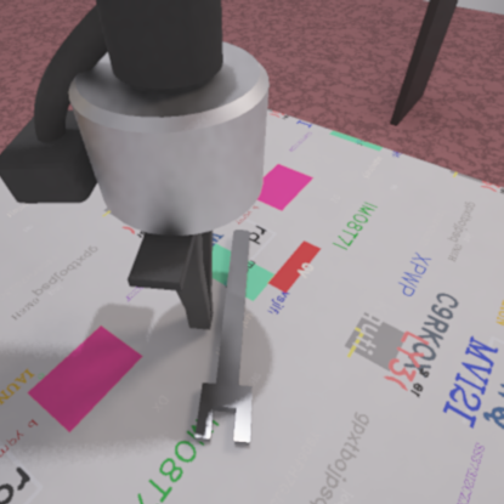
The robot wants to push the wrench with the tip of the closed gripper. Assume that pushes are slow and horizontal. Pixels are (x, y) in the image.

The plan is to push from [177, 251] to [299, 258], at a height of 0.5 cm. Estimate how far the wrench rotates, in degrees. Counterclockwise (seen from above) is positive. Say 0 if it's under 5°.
-32
